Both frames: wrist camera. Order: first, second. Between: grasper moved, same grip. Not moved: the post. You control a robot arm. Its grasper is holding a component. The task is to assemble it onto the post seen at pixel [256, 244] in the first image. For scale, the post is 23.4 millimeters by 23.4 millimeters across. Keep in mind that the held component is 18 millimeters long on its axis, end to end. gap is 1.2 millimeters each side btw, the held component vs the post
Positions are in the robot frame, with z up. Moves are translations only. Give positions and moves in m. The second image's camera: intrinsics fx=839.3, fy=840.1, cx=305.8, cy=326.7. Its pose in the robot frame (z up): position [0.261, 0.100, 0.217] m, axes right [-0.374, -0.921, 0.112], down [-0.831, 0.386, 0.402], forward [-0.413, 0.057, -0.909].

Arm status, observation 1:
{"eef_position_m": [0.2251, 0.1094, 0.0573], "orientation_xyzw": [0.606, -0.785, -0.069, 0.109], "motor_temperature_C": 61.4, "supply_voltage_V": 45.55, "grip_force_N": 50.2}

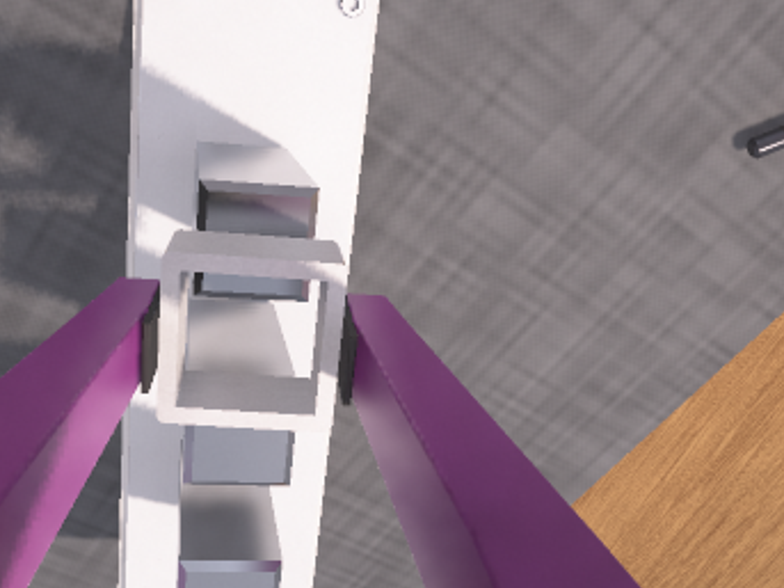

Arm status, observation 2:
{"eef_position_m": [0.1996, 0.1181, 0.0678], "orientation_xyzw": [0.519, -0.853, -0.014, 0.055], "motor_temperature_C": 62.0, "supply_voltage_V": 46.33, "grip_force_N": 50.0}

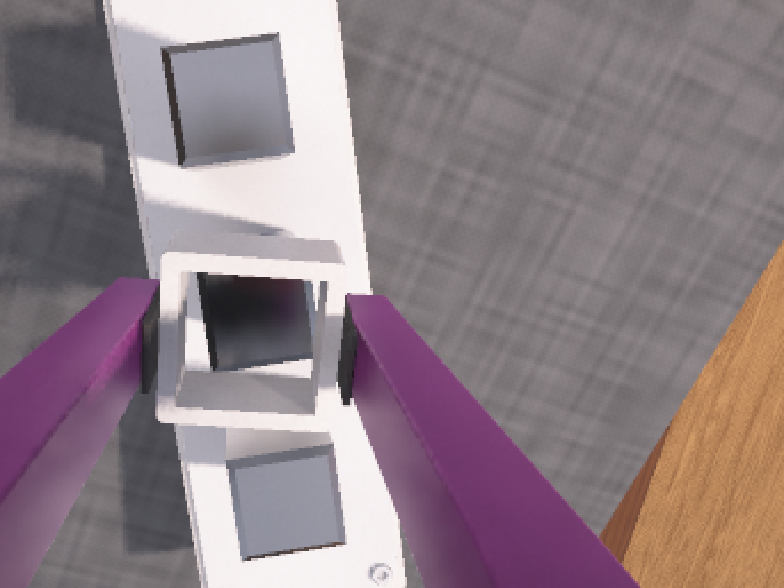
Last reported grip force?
50.0 N
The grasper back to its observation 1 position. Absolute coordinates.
[0.2251, 0.1094, 0.0573]
